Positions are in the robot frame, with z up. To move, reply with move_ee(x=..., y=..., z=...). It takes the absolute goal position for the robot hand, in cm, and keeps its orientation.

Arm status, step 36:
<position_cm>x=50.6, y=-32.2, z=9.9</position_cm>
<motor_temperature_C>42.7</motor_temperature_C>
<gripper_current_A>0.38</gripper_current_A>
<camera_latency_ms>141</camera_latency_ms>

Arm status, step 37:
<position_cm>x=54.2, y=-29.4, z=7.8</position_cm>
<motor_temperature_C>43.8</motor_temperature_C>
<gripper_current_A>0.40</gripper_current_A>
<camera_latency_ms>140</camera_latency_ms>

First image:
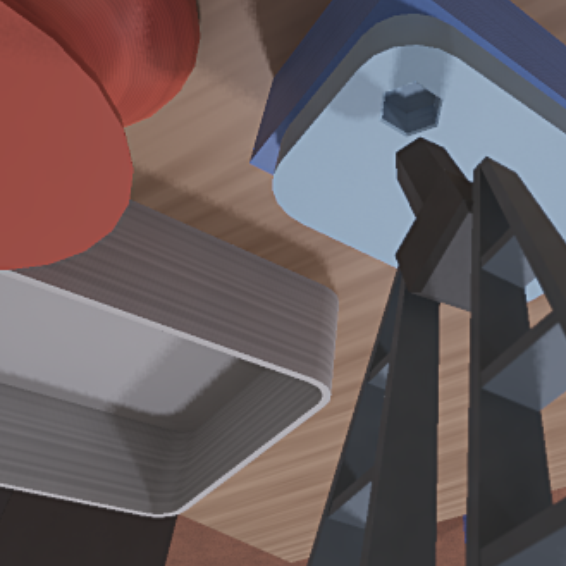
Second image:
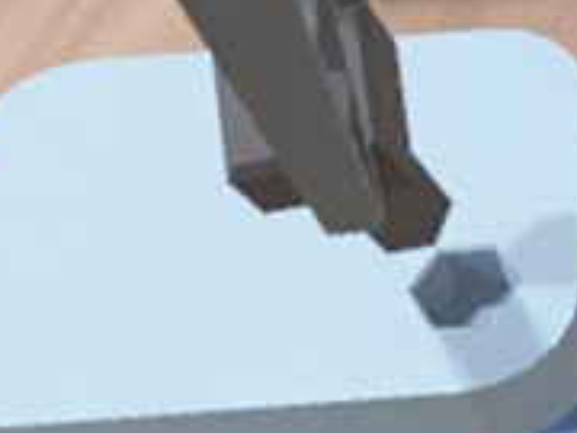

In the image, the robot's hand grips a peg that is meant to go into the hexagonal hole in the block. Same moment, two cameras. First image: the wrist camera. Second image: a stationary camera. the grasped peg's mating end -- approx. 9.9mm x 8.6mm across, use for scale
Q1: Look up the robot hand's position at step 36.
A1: x=50.6, y=-32.2, z=9.9
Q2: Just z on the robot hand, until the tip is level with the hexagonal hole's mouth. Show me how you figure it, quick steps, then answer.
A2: Now at x=54.2, y=-29.4, z=7.8
Move by x=0.0, y=0.0, z=-1.1
x: 54.2 + 0.0 = 54.2
y: -29.4 + 0.0 = -29.4
z: 7.8 - 1.1 = 6.7
So: move_ee(x=54.2, y=-29.4, z=6.7)
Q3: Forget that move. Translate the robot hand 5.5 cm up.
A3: move_ee(x=54.2, y=-29.4, z=13.3)
